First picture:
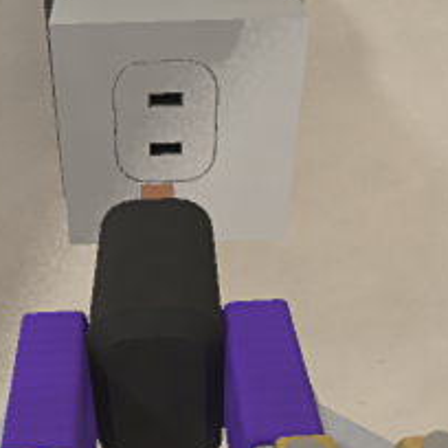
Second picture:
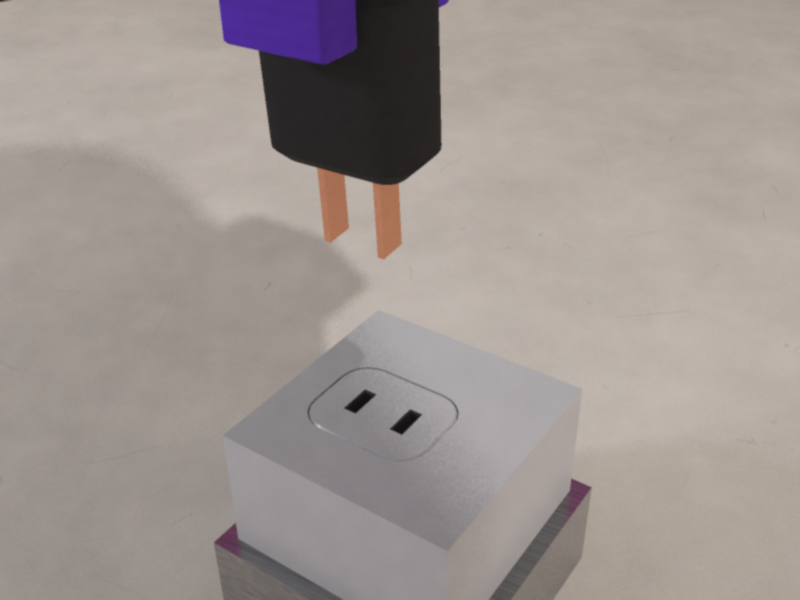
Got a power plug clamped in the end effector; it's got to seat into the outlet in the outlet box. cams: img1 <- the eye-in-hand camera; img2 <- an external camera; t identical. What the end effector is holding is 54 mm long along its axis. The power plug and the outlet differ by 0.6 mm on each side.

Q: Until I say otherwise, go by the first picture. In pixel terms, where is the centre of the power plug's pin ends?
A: (158, 215)

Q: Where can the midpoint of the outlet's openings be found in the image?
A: (165, 124)

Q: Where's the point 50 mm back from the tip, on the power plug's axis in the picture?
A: (158, 388)

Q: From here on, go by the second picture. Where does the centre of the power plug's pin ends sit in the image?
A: (363, 244)

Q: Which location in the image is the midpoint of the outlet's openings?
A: (382, 411)

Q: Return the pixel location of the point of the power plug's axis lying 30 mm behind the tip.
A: (352, 102)

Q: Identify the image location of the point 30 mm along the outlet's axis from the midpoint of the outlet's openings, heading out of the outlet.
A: (380, 301)

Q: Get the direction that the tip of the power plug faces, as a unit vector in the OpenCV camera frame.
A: [0.04, 0.82, 0.58]

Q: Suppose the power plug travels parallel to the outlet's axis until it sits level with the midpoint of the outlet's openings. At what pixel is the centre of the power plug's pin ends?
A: (369, 417)

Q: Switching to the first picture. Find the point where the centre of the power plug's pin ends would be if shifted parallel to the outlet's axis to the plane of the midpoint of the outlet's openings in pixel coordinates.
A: (152, 120)

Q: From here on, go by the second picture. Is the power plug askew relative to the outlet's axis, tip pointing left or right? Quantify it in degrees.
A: right, 2.0 deg

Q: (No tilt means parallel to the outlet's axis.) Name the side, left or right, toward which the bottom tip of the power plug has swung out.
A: right

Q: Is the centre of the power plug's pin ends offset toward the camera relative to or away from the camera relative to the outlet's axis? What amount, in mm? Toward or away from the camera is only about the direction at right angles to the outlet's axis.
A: toward, 1.9 mm

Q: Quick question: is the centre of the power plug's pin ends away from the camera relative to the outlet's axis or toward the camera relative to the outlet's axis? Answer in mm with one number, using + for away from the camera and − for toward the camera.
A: -1.9

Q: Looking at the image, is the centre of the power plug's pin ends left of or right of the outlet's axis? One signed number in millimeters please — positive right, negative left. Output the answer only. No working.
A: -3.1

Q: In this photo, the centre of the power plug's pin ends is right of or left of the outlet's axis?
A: left

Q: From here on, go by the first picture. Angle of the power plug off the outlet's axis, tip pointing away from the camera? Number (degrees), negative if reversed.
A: 1.0

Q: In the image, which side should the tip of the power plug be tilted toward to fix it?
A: Left

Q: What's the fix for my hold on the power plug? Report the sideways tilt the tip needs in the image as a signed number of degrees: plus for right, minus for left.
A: -2.2°
